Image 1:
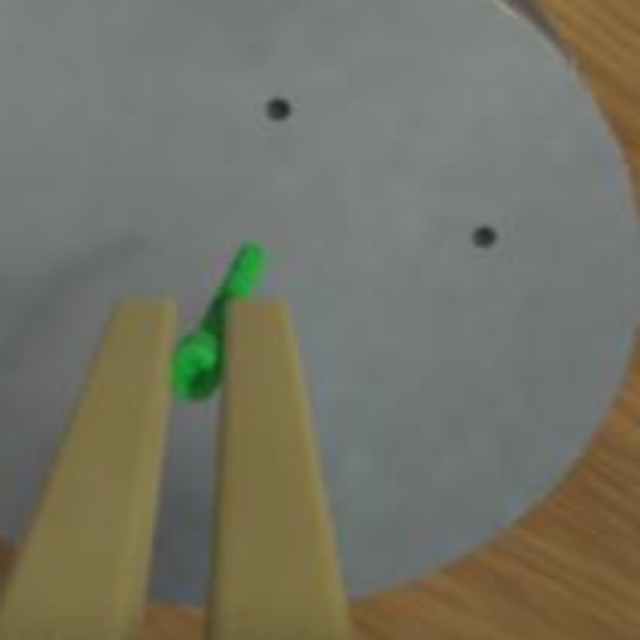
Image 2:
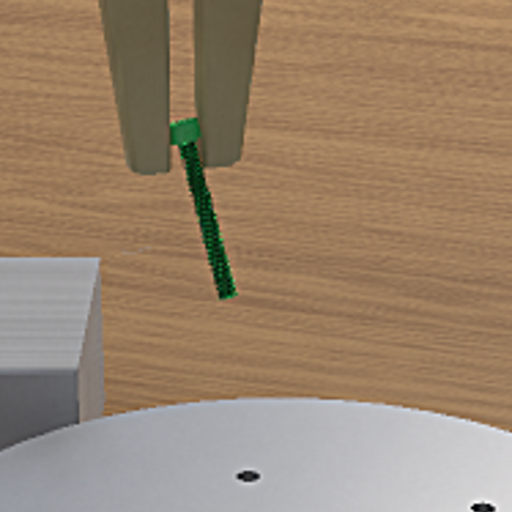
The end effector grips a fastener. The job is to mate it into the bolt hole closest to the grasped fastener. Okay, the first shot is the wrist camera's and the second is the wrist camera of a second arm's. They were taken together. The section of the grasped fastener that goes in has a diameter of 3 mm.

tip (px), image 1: (252, 255)
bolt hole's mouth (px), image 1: (278, 109)
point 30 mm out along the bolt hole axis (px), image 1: (277, 263)
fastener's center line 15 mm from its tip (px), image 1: (221, 318)
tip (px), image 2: (228, 297)
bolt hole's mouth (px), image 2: (248, 476)
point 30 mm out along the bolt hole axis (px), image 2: (246, 285)
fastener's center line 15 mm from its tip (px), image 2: (200, 194)
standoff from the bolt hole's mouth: 29 mm
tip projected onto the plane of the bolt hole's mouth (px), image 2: (230, 479)
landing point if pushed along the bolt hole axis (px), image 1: (258, 110)

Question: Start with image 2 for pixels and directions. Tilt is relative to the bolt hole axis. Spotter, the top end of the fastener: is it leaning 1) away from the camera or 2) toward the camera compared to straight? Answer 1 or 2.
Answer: 1

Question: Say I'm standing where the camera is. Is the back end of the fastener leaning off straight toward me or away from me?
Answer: Away

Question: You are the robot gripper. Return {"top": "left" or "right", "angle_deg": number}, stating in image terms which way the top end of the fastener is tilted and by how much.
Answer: {"top": "left", "angle_deg": 14}

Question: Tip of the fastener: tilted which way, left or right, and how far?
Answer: 14° to the right

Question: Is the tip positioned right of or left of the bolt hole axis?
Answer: left

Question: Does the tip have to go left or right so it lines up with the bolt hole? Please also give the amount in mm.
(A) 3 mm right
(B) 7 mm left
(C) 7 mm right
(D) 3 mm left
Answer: A

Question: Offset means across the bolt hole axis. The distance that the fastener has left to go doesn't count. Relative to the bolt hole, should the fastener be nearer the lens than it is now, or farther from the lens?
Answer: Farther

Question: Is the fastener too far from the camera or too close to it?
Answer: Too close to the camera, by 1 mm.
